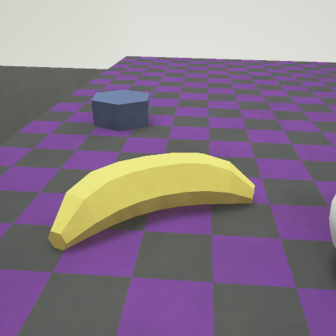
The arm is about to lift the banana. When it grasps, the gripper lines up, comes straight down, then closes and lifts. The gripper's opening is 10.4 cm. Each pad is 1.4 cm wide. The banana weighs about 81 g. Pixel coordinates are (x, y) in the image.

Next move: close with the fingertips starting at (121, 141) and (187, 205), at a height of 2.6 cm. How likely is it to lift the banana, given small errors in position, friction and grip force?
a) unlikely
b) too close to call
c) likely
b
